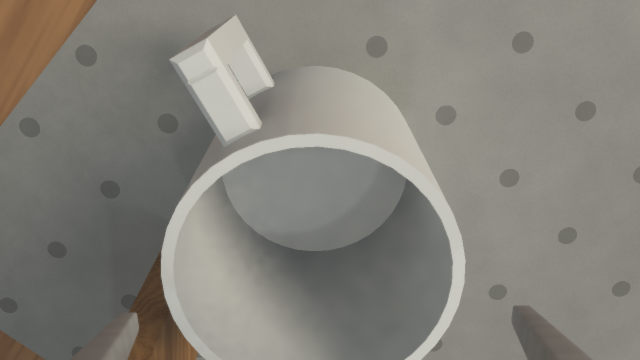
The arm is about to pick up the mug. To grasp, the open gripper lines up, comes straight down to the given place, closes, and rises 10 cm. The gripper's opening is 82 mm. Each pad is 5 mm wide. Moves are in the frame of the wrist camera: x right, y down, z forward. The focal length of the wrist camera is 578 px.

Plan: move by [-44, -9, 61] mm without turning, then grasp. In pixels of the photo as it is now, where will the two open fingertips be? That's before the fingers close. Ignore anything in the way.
[62, 246] and [315, 242]

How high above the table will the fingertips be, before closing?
67 mm

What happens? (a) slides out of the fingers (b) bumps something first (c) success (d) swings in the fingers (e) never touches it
c

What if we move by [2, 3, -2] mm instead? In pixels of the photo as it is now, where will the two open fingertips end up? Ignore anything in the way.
[144, 338] and [524, 331]

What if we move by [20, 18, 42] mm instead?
[253, 348] and [533, 343]

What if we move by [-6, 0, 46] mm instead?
[165, 283] and [439, 277]
